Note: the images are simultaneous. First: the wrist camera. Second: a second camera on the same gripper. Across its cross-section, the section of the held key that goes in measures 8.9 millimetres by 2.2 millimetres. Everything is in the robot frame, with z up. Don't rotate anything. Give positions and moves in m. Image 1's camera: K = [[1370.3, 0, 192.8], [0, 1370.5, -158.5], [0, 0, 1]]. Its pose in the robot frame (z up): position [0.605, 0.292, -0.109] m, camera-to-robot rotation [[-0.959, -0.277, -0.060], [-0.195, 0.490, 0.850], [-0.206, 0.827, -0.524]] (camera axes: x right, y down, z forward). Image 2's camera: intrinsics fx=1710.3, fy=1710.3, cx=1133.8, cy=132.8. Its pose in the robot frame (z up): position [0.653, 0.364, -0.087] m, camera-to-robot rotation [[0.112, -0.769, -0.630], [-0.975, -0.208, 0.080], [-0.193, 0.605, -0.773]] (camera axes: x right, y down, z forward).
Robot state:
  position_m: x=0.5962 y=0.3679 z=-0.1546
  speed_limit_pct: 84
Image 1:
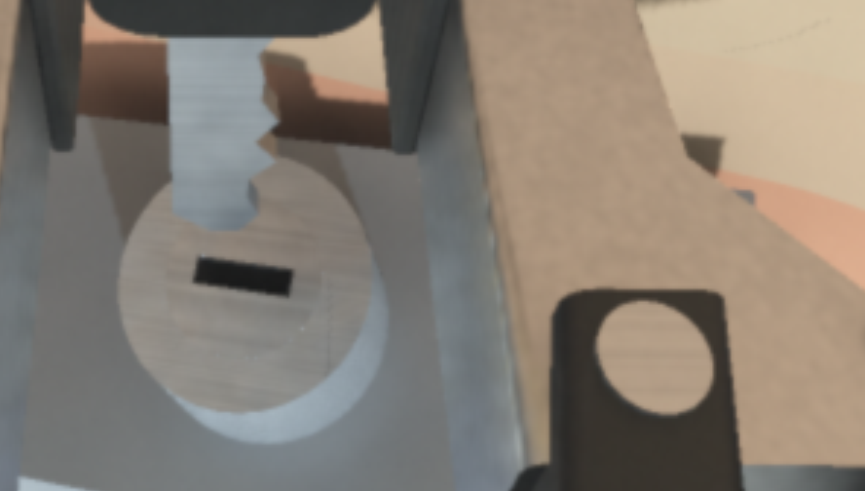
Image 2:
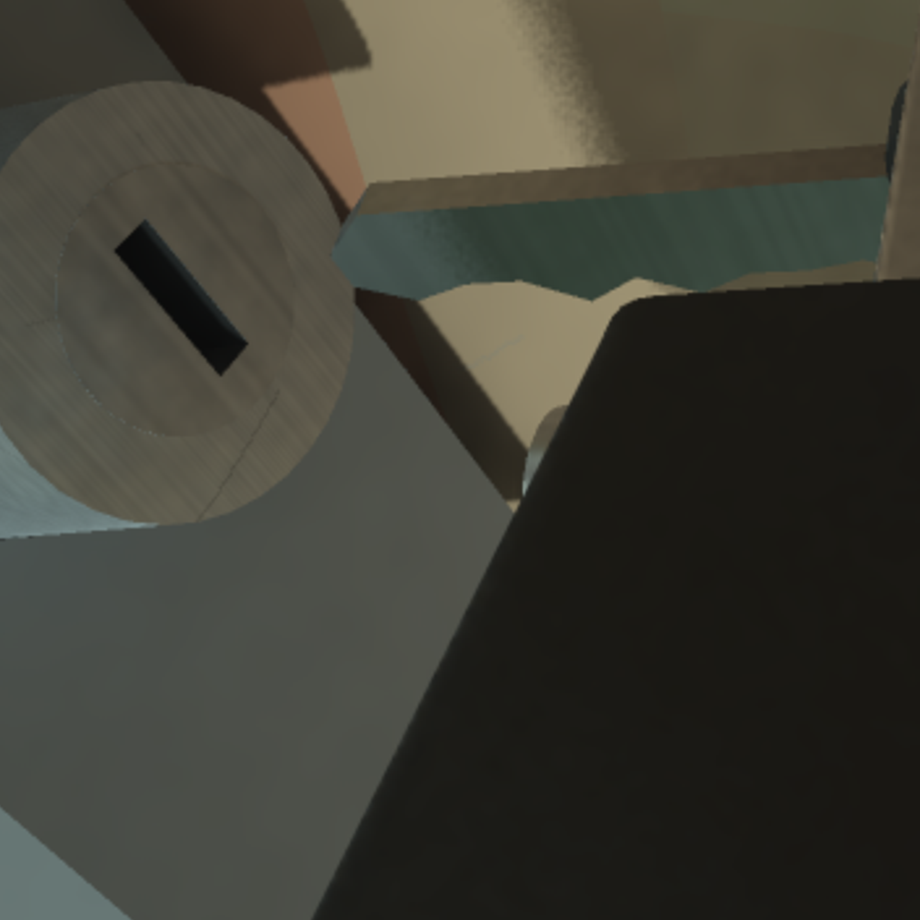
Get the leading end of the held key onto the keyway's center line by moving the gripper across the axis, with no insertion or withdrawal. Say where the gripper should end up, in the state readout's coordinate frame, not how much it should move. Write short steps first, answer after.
Now at x=0.5962 y=0.3679 z=-0.1546
Move by x=0.0001 y=0.0000 z=0.0019
x: 0.5962 + 0.0001 = 0.5963
y: 0.3679 + 0.0000 = 0.3679
z: -0.1546 + 0.0019 = -0.1527
So: x=0.5963 y=0.3679 z=-0.1527
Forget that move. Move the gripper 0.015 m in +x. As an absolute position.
x=0.6112 y=0.3679 z=-0.1546
